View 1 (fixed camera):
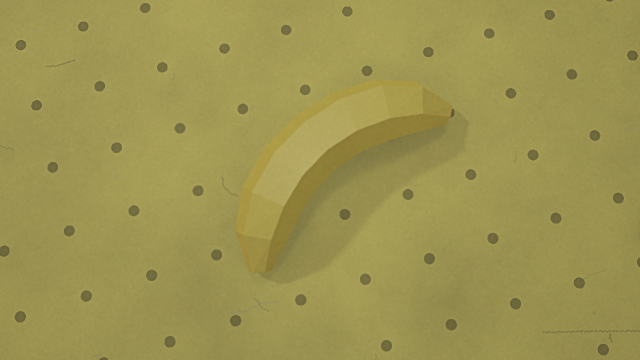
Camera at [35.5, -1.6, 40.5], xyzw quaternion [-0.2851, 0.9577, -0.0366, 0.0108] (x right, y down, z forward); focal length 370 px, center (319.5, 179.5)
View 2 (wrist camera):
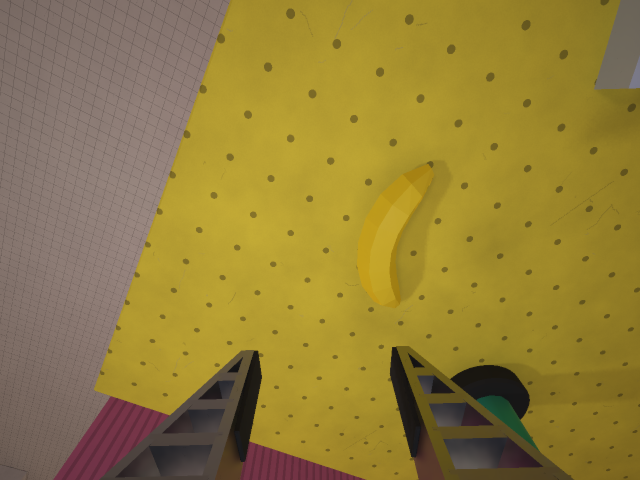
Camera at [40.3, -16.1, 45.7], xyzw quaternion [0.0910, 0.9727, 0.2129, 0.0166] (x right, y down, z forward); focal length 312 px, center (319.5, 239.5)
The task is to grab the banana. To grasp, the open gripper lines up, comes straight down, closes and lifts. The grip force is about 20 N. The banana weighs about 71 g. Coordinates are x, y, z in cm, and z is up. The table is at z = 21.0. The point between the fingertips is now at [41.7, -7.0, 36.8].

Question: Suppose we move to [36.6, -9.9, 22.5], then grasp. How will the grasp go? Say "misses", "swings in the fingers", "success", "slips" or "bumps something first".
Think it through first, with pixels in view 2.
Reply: Open fingertips: [347, 177] and [414, 175]
Their height above the table: 1.5 cm
Way in: a finger hits the banana at [416, 185].
Answer: bumps something first

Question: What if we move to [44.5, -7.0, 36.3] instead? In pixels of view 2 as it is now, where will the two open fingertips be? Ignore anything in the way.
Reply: [196, 363] and [319, 360]

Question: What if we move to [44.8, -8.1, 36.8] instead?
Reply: [171, 354] and [304, 350]

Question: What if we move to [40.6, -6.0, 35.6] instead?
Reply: [294, 353] and [410, 350]

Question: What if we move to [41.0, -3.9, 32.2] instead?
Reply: [300, 337] and [390, 335]
